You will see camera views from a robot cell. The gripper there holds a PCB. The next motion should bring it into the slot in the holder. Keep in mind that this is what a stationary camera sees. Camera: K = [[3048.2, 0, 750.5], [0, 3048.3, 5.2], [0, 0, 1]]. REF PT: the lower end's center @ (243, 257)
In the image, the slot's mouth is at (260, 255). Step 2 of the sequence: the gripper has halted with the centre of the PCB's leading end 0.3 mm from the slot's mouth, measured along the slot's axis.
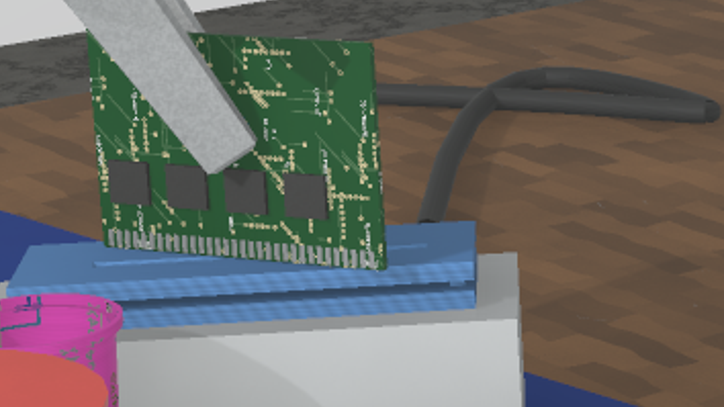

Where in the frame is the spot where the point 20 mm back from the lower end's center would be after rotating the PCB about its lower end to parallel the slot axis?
(235, 162)

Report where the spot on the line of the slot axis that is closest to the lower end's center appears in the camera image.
(260, 253)

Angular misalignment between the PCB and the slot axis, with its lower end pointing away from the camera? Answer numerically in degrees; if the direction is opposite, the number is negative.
-0.8

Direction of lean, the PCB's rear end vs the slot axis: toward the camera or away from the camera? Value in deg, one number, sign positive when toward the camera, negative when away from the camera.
-0.8

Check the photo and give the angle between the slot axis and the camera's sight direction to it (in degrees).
74.0 degrees

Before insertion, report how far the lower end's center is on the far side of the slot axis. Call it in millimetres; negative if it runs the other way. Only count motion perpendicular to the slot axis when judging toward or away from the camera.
-1.9

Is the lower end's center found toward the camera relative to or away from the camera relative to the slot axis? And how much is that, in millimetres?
Toward, 1.9 mm

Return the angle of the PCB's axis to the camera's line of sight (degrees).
74.8 degrees

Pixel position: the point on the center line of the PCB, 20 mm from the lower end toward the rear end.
(236, 162)

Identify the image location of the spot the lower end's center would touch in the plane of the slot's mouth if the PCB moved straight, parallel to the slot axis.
(243, 259)

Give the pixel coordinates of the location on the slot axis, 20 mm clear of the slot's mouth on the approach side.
(253, 160)

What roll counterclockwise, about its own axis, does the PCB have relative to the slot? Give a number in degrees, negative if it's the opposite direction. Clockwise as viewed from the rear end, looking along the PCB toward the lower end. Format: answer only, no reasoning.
-27.4

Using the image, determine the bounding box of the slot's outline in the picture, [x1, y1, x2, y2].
[97, 244, 422, 266]

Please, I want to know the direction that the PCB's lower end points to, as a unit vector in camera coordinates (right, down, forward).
[0.04, 0.98, 0.19]

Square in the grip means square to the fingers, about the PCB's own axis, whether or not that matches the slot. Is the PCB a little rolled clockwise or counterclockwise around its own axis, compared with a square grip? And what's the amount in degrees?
Clockwise, 27.4 degrees

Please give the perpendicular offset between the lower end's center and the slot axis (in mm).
4.1 mm
